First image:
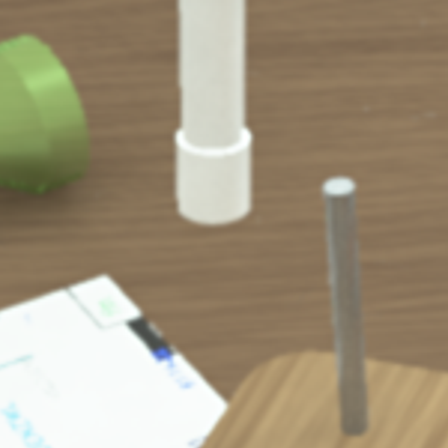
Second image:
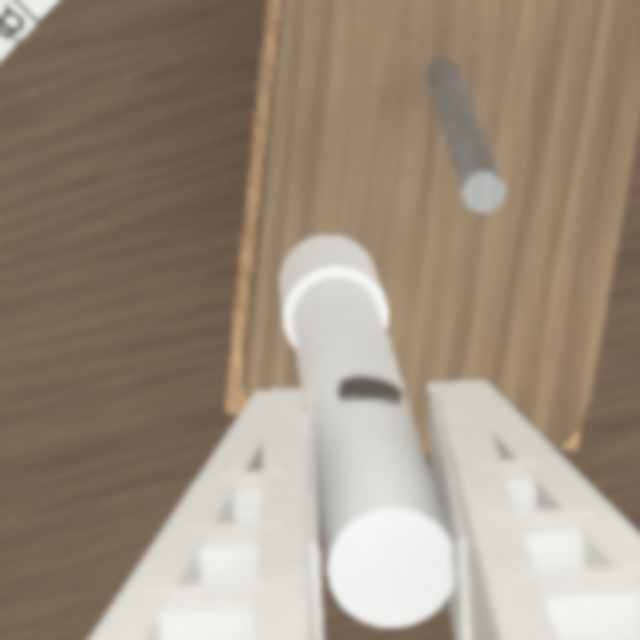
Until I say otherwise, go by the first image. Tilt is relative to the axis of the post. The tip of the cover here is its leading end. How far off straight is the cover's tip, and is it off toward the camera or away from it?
3°, toward the camera

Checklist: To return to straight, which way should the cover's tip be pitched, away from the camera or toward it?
The tip should be pitched 3° away from the camera.

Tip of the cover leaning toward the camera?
Yes

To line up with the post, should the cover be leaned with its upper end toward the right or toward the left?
Its upper end should be leaned toward the left.

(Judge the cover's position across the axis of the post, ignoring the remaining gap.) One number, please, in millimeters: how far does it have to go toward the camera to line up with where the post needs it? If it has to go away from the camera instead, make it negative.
-4.8 mm

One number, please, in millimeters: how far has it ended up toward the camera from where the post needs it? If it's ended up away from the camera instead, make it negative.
+4.8 mm

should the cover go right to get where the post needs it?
yes
